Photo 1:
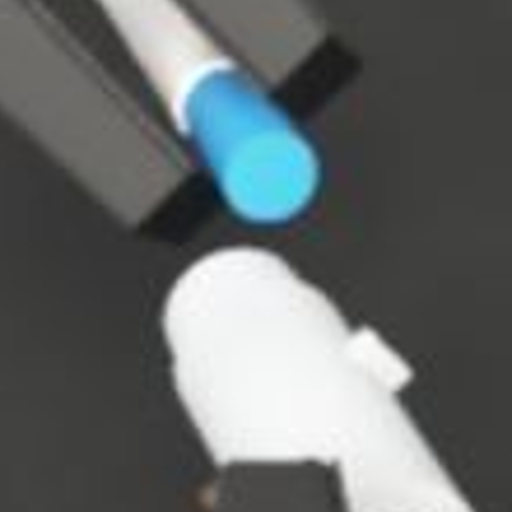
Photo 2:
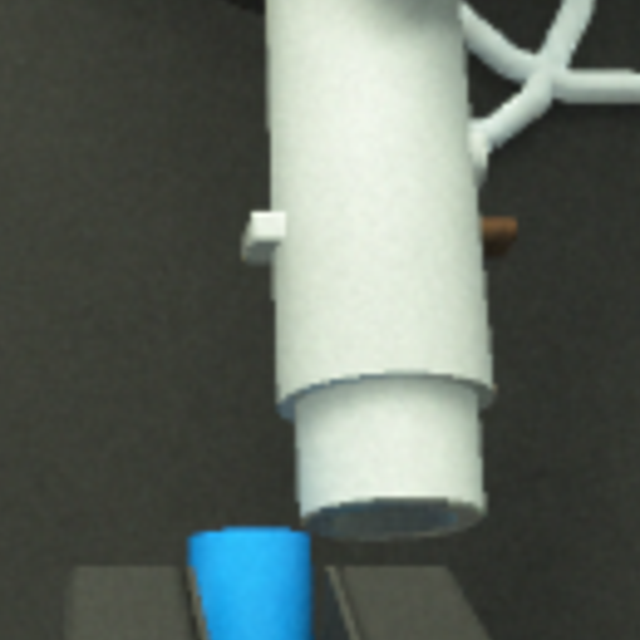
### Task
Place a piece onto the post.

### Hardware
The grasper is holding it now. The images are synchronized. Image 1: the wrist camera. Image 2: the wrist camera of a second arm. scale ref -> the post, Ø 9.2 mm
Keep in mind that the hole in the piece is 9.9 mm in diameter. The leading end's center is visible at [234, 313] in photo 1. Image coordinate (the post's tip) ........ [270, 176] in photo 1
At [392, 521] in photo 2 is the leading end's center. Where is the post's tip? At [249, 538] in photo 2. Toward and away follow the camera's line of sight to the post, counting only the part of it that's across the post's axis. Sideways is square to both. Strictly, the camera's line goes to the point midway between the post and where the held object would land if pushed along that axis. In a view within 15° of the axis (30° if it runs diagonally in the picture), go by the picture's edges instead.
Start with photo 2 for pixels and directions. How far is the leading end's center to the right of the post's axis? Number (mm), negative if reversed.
11
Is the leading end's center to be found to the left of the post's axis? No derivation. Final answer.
No
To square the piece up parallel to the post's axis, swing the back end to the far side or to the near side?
Near side
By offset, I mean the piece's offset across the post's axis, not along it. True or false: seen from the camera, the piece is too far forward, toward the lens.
False
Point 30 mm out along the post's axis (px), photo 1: [353, 296]
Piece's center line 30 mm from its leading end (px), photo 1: [324, 463]
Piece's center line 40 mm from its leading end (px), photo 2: [365, 60]
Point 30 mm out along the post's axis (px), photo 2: [238, 163]
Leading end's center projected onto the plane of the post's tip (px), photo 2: [393, 552]
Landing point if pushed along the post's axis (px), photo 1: [228, 303]
